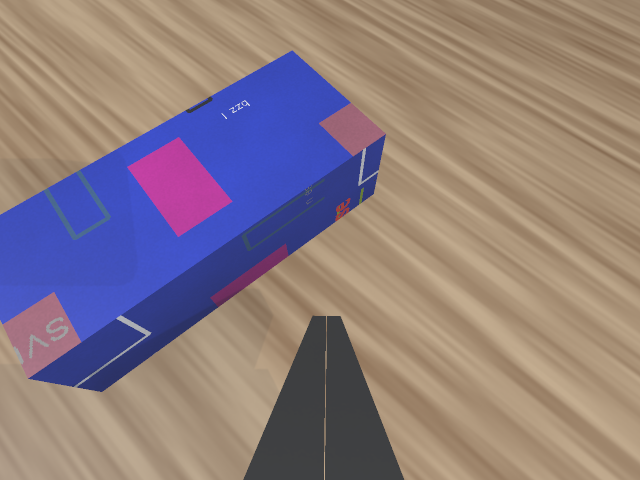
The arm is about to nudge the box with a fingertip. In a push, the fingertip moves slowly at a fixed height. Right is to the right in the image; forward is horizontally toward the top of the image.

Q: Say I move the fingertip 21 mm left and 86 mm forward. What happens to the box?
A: It slides, and turns counterclockwise by about 35° (seen from above).

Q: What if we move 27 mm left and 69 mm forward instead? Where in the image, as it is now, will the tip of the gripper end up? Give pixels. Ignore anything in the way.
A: [247, 128]

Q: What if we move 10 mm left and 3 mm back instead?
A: [290, 339]
